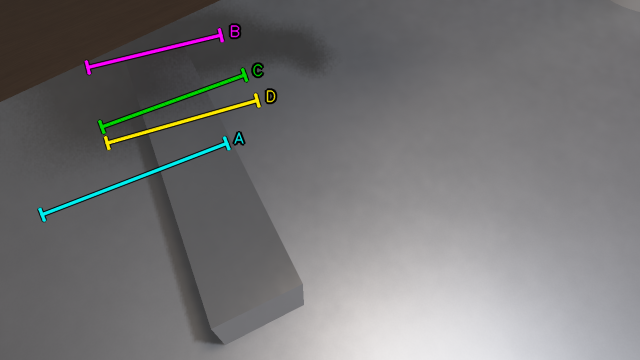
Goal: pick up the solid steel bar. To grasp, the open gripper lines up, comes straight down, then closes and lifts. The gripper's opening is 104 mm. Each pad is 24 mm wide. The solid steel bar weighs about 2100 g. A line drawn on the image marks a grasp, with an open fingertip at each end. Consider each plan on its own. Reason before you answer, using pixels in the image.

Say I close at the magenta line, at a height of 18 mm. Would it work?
Open fingertips: (87, 67) and (220, 35)
Way in: clear.
Between the pads: nothing. They close 5 mm to the side of it.
Answer: No.

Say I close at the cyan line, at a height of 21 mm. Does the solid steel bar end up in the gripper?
Open fingertips: (42, 214) and (226, 143)
Way in: a finger hits the solid steel bar at (217, 119).
Answer: No.
